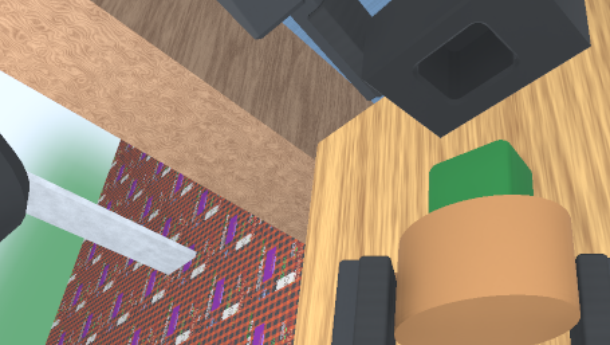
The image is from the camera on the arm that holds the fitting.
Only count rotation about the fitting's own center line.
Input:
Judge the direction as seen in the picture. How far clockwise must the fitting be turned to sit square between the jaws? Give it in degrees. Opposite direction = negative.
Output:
30.3

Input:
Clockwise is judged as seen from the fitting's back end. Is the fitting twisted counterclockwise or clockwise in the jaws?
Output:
counterclockwise

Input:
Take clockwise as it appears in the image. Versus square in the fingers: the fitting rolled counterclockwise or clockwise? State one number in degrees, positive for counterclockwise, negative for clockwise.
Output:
30.3

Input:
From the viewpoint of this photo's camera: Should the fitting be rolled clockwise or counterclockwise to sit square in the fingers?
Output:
clockwise
